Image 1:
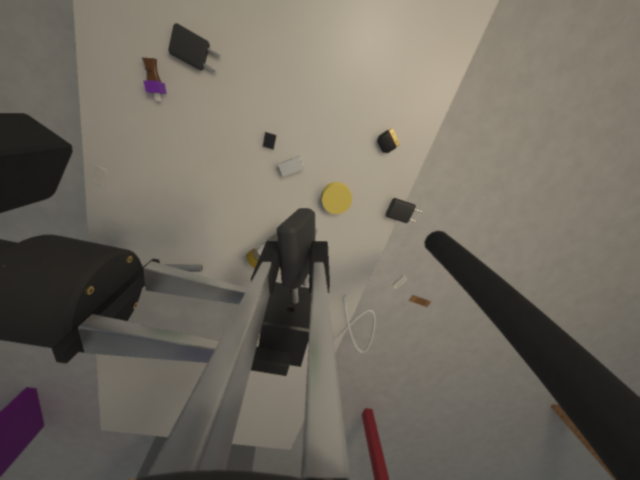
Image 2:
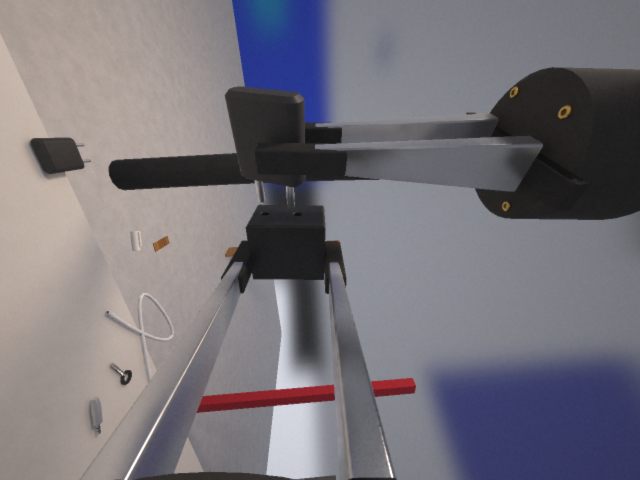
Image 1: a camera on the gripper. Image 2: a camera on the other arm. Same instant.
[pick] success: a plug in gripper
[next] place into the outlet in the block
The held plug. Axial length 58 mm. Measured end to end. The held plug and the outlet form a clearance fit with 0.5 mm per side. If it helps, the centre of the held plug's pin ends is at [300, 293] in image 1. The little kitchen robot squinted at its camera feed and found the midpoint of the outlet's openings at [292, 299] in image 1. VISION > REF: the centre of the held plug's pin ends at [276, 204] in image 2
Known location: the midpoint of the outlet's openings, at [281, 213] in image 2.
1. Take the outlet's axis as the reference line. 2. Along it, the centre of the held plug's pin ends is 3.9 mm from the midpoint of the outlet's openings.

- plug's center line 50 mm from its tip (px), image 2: [265, 112]
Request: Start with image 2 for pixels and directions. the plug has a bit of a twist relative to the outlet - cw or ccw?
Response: cw
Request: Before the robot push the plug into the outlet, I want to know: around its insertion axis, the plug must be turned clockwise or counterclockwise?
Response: Counterclockwise
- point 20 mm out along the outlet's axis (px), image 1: [297, 276]
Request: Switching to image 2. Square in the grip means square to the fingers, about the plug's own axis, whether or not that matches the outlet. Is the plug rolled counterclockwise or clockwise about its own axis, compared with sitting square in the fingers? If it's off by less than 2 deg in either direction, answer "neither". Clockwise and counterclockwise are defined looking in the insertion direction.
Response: clockwise
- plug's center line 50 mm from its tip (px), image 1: [297, 229]
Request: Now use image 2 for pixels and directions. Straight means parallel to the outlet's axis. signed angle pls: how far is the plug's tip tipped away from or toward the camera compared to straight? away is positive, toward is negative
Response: +12°
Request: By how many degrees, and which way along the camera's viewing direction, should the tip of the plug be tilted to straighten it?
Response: 12° toward the camera
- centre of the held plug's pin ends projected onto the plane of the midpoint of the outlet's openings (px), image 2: [276, 210]
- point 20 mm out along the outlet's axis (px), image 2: [279, 179]
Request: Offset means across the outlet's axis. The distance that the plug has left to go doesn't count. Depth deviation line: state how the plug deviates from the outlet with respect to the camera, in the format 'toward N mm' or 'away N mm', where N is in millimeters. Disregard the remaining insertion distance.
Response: away 5.6 mm
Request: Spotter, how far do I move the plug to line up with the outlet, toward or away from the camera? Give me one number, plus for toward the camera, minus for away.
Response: +5.6 mm
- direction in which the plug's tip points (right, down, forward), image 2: [-0.02, 0.74, 0.67]
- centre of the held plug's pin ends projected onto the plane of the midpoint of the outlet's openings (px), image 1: [299, 297]
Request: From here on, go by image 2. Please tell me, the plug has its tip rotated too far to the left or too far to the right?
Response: Too far to the right.
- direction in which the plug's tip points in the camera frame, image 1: [0.00, 0.88, 0.47]
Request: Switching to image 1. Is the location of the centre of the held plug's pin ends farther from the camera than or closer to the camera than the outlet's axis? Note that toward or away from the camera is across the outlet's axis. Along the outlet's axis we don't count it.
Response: farther
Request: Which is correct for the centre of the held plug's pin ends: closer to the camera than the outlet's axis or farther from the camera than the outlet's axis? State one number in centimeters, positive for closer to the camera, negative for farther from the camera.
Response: -0.37
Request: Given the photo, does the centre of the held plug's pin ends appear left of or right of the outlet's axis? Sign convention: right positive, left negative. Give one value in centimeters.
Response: 0.49
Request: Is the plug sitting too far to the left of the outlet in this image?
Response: No
